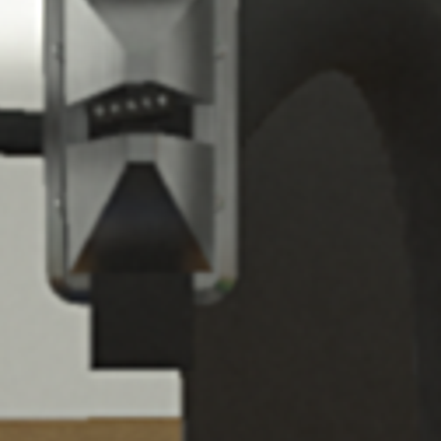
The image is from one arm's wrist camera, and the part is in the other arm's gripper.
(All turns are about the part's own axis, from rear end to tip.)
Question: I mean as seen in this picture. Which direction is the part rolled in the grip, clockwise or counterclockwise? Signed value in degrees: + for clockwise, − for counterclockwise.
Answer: -8

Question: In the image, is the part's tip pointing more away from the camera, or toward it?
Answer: toward
